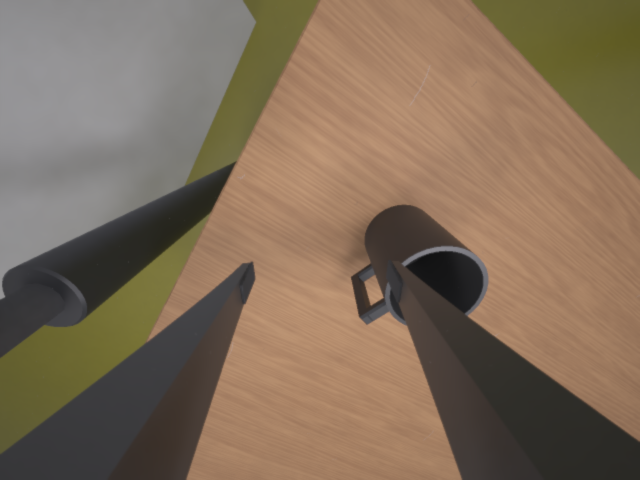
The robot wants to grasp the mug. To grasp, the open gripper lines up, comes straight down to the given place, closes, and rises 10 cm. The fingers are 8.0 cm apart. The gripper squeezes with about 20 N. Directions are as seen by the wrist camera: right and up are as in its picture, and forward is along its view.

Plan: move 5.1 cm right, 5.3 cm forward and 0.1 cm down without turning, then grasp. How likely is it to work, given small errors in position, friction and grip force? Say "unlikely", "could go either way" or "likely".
likely

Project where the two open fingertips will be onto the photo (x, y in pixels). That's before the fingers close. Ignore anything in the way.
[334, 263] and [432, 262]

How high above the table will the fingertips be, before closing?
7.8 cm

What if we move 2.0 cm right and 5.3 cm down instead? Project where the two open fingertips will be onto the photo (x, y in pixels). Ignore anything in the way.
[287, 357] and [420, 355]

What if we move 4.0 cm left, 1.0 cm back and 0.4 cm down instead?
[179, 279] and [321, 277]

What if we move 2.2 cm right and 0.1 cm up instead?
[290, 268] and [423, 266]

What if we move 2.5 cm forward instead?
[263, 266] and [377, 264]
